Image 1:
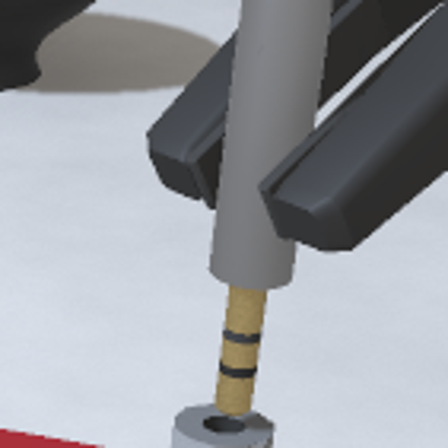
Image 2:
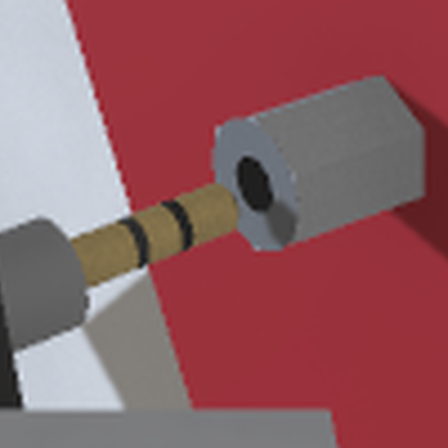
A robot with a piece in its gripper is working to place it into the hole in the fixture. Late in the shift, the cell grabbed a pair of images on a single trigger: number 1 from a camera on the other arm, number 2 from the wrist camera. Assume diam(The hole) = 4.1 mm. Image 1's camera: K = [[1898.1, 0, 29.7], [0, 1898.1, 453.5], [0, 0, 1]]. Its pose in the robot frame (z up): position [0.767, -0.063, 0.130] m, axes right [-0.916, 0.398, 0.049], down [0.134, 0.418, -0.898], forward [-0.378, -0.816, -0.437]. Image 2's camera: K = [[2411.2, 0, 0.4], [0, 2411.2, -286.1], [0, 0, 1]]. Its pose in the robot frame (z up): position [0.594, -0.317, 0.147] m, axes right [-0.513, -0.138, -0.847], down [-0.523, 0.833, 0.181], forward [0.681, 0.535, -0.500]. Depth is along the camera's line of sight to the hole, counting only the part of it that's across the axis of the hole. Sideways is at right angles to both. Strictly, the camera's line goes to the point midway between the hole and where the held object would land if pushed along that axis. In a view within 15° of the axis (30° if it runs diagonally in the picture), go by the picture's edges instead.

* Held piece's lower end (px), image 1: (232, 410)
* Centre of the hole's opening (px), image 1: (224, 425)
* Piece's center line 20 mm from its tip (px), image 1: (258, 210)
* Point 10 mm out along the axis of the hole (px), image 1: (234, 327)
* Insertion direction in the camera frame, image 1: [-0.05, 0.90, 0.44]
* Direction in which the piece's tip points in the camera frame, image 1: [-0.07, 0.88, 0.48]
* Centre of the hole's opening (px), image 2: (254, 184)
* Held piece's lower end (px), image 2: (228, 204)
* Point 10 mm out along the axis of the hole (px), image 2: (136, 226)
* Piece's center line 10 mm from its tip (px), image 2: (107, 252)
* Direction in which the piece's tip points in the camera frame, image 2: [0.85, -0.22, 0.47]
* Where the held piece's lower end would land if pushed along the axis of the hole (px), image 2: (252, 196)
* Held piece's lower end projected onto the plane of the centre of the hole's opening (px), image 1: (230, 430)
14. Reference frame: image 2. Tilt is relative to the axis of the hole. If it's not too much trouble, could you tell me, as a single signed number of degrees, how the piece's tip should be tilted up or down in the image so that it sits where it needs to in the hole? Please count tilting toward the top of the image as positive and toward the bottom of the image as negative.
-2°
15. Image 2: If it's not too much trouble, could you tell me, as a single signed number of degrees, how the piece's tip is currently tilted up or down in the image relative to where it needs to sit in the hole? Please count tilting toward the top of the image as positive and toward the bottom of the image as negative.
+2°
